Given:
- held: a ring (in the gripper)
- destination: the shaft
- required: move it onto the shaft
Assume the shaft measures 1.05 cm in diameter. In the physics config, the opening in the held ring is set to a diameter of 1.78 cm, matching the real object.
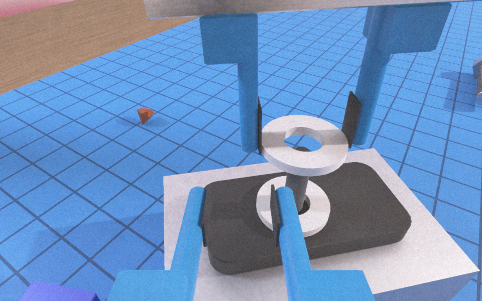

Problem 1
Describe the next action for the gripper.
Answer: It's lined up and straight, so slide it straight on.
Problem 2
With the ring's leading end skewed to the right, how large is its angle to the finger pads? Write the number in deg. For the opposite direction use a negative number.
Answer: -2.1
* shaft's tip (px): (302, 151)
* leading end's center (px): (302, 146)
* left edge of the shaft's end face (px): (294, 150)
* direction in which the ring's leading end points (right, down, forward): [0.00, 0.77, 0.64]
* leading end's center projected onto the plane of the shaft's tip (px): (301, 149)
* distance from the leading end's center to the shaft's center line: 0.0011 m
